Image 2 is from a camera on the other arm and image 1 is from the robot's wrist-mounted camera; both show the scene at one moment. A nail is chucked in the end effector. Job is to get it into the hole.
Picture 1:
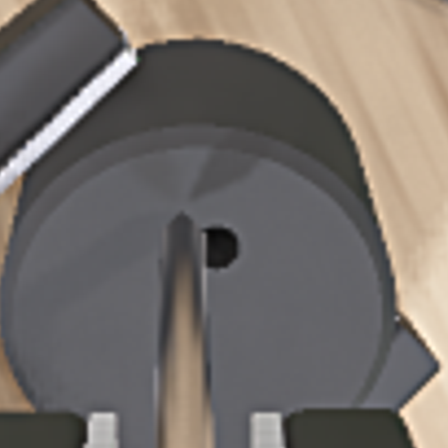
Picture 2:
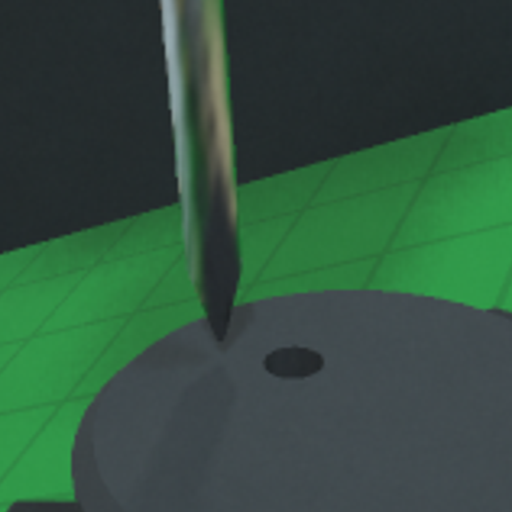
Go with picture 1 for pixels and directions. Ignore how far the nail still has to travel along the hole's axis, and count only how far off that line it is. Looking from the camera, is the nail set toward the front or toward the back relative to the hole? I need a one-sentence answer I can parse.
It is set toward the front.
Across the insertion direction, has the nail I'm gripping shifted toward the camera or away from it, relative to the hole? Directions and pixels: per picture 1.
It has shifted toward the camera.
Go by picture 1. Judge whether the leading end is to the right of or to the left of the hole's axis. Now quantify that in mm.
3 mm left
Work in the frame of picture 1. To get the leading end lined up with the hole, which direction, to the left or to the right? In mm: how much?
3 mm right
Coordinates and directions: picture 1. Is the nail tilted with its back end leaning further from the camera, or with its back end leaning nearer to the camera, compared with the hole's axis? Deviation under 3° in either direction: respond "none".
none
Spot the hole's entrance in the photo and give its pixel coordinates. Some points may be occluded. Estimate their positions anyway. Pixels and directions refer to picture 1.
(216, 247)
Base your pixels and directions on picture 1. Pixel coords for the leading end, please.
(181, 214)
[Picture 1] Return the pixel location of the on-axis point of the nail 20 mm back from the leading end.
(182, 301)
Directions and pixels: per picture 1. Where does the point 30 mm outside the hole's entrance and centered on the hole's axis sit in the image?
(225, 397)
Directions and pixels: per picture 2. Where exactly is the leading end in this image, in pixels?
(220, 339)
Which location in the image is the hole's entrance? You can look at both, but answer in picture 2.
(293, 362)
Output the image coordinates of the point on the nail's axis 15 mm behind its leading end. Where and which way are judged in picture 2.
(205, 156)
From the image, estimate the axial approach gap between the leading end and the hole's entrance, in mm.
2
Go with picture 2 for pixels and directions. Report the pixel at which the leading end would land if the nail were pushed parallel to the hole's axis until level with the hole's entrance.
(222, 360)
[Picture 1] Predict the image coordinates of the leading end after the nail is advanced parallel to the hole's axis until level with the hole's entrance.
(181, 207)
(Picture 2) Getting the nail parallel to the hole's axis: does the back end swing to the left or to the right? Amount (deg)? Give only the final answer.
1° right
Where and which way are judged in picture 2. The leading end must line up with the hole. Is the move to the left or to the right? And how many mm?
5 mm right
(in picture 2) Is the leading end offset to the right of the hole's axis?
no
